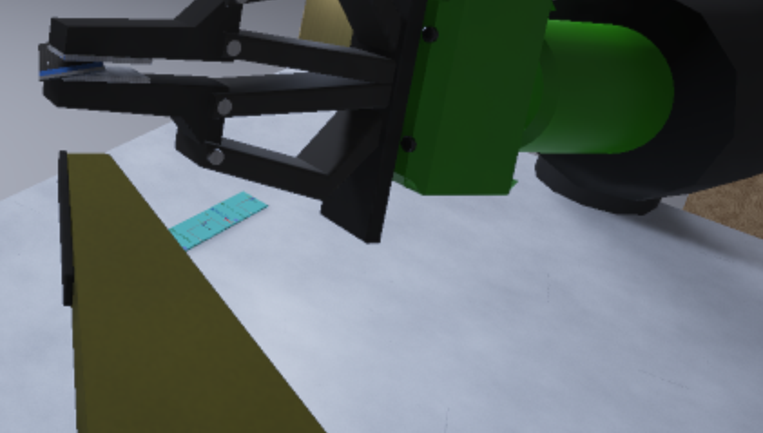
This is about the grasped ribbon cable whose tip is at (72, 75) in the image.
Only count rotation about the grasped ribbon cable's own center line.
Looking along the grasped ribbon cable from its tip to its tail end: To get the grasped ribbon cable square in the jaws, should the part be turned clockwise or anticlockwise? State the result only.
clockwise
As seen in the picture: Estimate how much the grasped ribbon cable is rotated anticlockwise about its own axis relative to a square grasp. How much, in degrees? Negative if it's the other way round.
16
